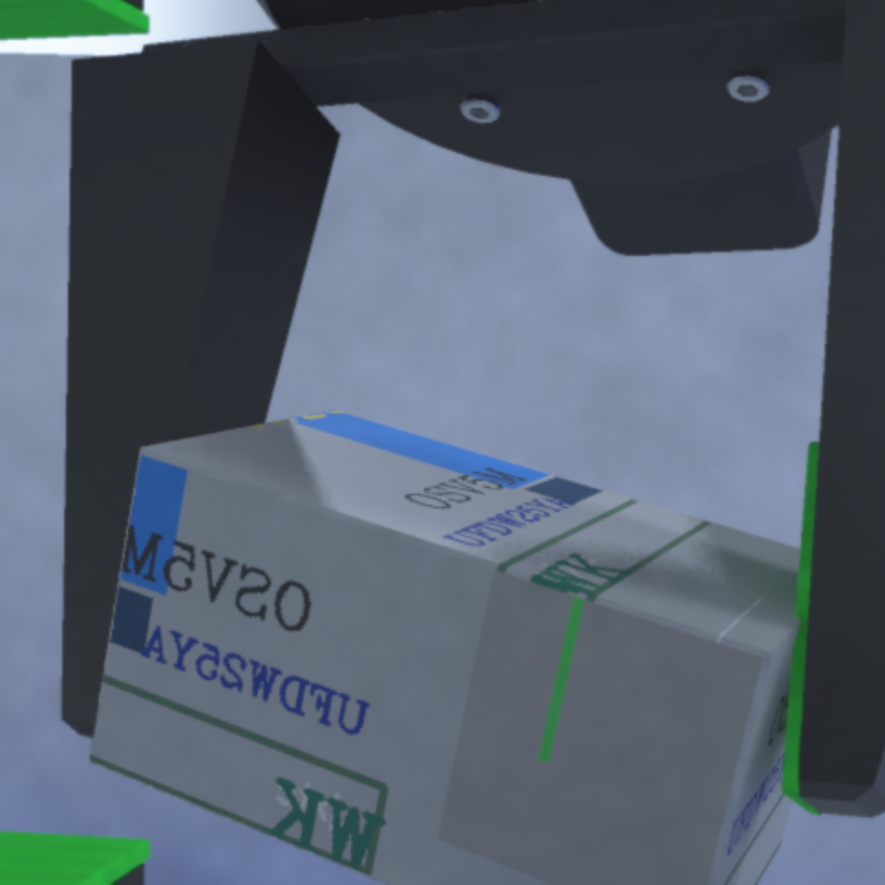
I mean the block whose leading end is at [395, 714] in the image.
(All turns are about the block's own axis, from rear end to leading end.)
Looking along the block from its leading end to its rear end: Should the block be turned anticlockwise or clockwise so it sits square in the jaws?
Anticlockwise

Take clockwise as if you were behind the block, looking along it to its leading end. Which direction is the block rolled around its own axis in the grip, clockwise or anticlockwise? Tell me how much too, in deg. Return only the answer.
Anticlockwise, 15°
